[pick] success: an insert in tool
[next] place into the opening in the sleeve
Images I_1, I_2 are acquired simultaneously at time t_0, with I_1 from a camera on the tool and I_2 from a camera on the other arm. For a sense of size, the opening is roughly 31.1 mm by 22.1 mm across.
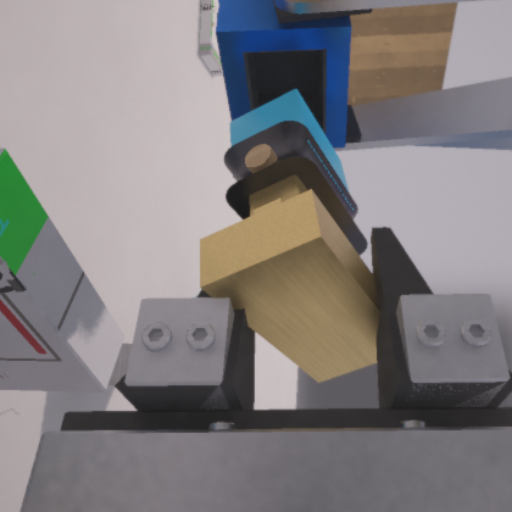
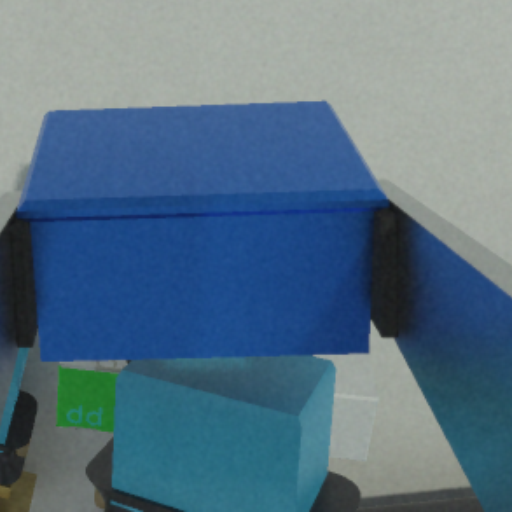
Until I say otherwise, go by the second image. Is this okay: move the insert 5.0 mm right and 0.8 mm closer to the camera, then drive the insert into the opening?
No. That move goes the wrong way. Tilt the insert's rear end 4° right and 6° farther from the camera, pivoting on its leading end. Roll it 25° clockwise, as seen from its rear end. Shift the insert 5.0 mm left and 0.8 mm closer to the camera. Then slide it straight in.
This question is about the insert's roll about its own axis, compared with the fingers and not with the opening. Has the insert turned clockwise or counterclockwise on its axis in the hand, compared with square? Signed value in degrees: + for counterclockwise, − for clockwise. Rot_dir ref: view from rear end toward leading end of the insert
+25
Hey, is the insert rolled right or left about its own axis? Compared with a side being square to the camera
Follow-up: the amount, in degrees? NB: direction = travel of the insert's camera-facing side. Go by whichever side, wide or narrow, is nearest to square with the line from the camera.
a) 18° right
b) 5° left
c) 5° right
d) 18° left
d
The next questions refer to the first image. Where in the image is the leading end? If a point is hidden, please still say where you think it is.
(287, 139)
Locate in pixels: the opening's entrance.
(287, 96)
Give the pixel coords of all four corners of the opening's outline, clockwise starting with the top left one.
(246, 54), (323, 51), (322, 132), (256, 134)
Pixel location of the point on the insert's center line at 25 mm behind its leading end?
(297, 197)
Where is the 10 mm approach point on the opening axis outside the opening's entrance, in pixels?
(288, 118)
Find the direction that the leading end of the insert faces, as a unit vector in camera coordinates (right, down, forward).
[-0.13, -0.73, 0.66]
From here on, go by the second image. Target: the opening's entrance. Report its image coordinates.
(196, 292)
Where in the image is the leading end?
(228, 365)
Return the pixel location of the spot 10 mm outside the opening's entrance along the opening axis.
(197, 347)
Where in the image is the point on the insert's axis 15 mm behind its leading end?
(223, 448)
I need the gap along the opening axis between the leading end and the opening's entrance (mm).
13.8
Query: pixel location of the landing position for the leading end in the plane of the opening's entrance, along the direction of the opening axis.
(227, 290)
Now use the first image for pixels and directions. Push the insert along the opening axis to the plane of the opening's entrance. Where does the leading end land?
(286, 109)
